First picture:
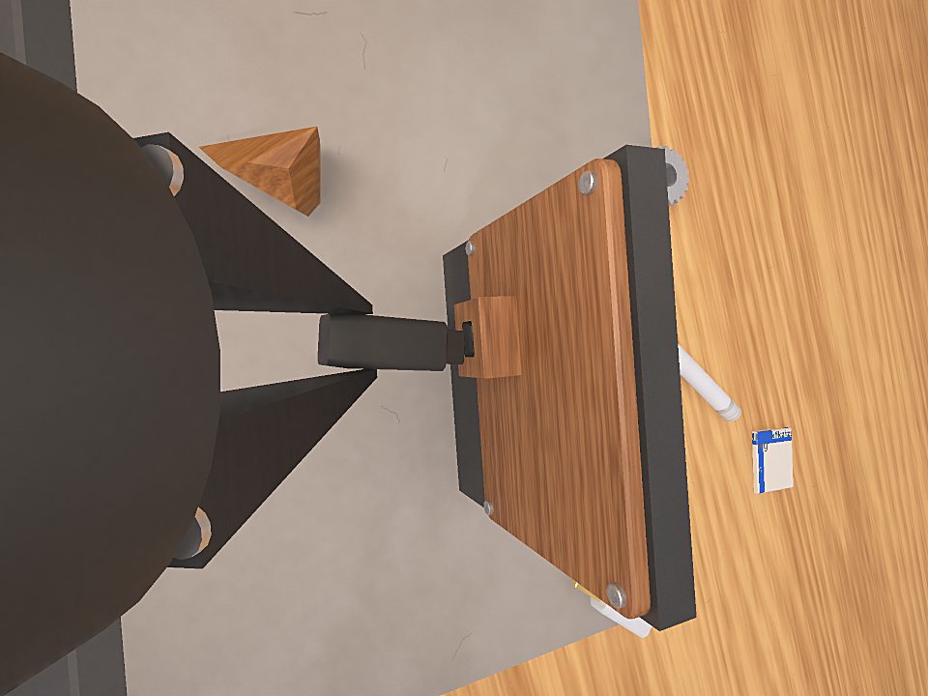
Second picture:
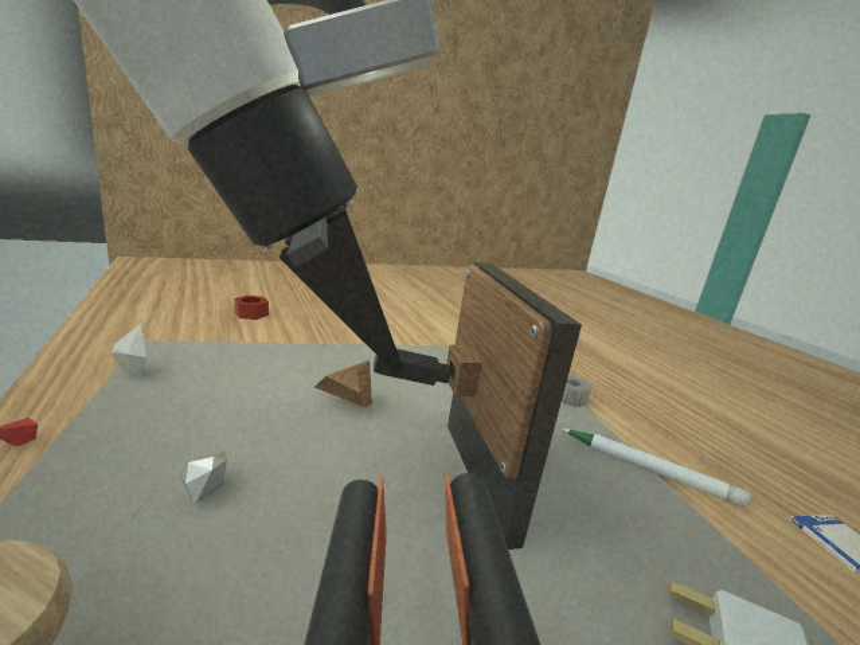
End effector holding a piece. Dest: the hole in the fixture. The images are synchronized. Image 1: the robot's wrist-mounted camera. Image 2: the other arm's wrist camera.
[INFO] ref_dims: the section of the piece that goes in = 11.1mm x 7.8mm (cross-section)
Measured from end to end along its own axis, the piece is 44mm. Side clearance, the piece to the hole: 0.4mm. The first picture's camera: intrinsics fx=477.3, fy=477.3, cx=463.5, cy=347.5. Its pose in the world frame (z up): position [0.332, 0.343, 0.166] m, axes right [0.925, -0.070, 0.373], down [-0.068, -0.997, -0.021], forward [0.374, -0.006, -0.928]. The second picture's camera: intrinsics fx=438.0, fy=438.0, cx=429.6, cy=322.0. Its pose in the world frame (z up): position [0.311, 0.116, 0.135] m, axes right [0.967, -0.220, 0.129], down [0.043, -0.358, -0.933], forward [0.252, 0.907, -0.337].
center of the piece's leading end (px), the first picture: (458, 347)
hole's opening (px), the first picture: (468, 339)
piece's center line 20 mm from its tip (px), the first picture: (403, 344)
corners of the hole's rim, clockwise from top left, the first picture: (461, 322), (471, 320), (474, 357), (464, 357)
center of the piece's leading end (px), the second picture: (448, 374)
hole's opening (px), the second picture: (452, 369)
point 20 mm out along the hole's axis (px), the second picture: (420, 369)
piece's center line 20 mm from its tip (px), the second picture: (416, 367)
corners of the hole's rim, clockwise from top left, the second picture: (450, 359), (455, 367), (453, 380), (448, 371)
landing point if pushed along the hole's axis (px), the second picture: (452, 374)
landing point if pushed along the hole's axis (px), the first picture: (466, 347)

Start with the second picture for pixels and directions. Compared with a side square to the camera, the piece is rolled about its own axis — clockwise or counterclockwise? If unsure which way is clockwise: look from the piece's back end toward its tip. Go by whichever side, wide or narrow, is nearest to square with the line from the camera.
clockwise

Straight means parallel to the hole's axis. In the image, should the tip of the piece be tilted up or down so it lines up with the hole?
up

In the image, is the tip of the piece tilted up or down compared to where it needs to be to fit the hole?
down

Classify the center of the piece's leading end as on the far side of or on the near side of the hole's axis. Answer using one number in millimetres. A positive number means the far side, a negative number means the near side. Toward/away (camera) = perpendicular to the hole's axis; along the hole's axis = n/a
-1.6

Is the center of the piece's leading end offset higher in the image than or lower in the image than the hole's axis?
lower

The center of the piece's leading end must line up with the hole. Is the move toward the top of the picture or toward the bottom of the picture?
up

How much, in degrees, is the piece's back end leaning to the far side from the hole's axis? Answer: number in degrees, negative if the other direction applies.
+2

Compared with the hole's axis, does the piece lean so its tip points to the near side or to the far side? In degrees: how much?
2° to the near side

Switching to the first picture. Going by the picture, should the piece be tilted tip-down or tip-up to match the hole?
tip-up

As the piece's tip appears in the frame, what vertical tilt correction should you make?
Tip tilted up
